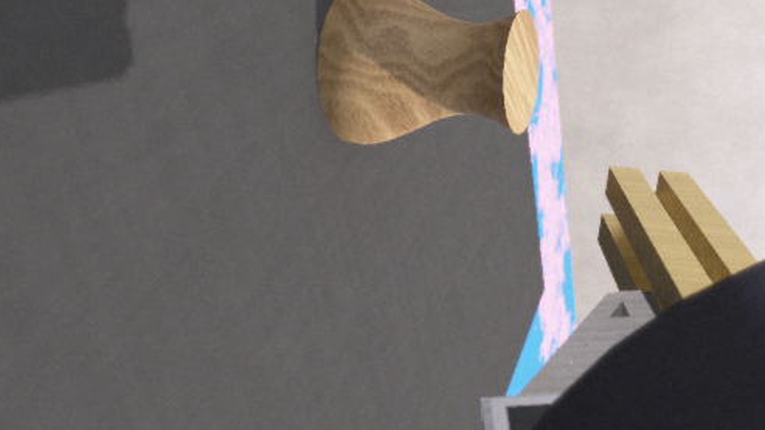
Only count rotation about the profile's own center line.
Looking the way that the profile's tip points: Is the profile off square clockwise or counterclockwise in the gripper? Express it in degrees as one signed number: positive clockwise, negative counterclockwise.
+9
